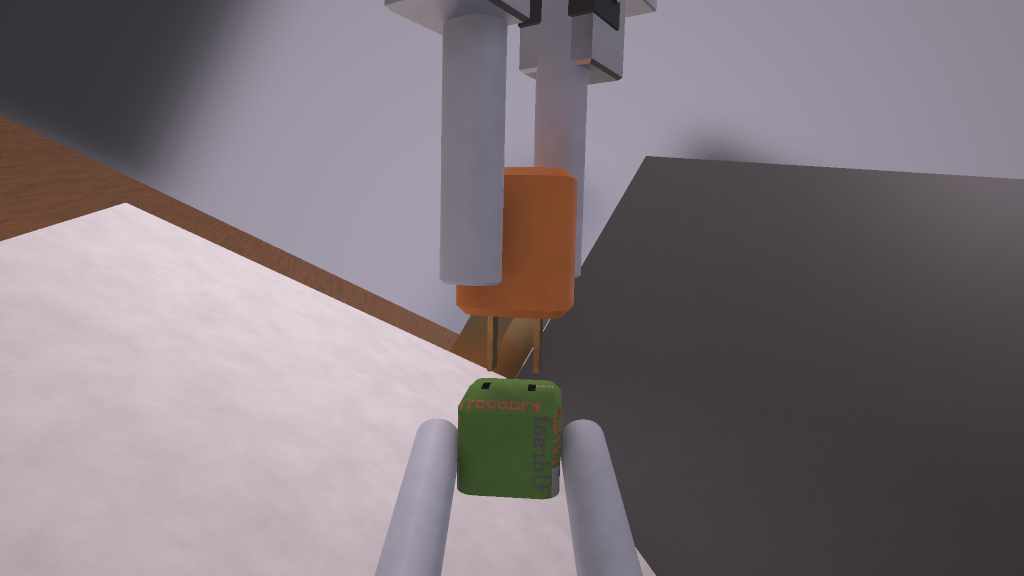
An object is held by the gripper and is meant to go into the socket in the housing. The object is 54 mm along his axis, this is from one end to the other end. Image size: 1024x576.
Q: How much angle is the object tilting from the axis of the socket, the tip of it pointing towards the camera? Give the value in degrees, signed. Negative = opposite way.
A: 0
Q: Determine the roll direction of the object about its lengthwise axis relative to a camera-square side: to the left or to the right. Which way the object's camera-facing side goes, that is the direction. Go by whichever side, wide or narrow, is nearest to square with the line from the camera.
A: left
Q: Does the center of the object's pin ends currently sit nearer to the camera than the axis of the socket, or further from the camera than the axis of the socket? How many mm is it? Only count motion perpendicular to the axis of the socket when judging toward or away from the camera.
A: 0.7 mm nearer
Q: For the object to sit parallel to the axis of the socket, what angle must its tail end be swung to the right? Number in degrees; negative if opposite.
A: 0
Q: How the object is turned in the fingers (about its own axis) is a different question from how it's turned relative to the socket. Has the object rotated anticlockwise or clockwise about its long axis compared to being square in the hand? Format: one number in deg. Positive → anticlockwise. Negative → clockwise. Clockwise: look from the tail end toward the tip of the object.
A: 23
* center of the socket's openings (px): (508, 386)
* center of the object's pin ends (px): (514, 370)
